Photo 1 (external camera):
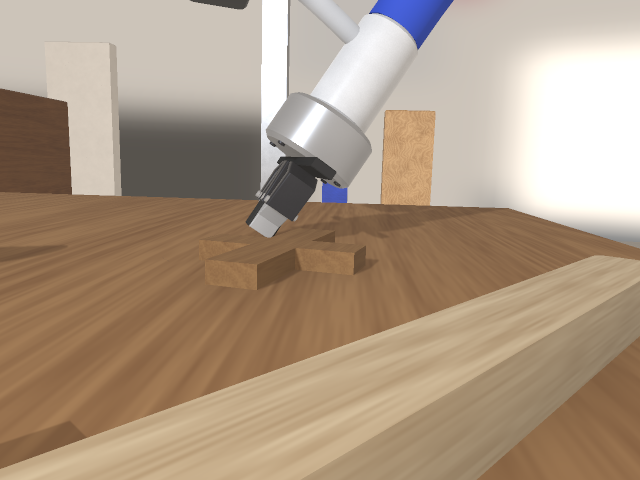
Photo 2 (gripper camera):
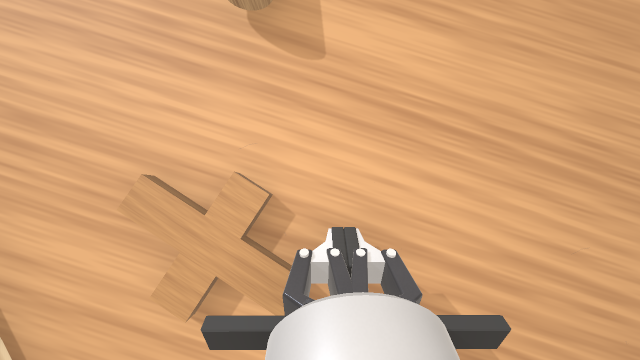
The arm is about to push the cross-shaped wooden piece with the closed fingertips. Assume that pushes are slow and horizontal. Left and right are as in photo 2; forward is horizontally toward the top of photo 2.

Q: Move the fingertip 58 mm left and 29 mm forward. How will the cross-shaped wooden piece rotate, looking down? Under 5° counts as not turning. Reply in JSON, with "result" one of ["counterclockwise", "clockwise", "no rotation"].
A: {"result": "counterclockwise"}

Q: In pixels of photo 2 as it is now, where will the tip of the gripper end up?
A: [244, 190]

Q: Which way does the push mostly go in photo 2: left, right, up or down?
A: left
